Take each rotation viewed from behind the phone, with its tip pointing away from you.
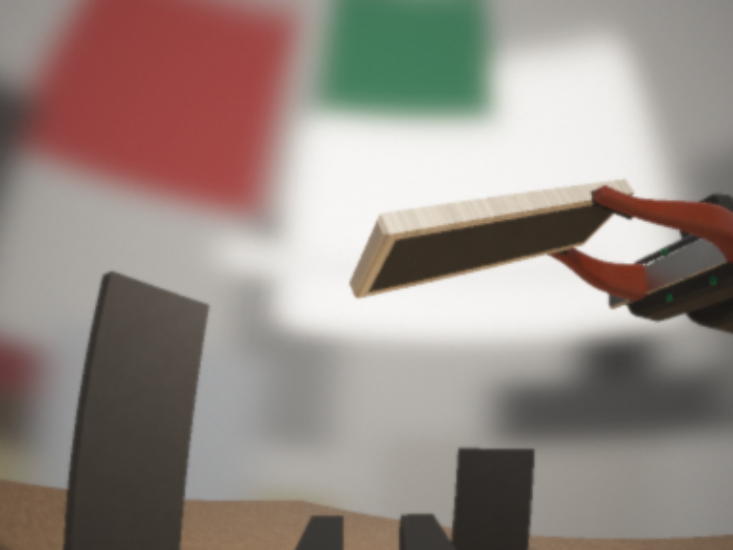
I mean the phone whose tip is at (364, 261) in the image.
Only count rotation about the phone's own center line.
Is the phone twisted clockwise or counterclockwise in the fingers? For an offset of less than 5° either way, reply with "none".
clockwise
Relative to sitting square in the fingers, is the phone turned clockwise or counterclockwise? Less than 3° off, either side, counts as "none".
clockwise
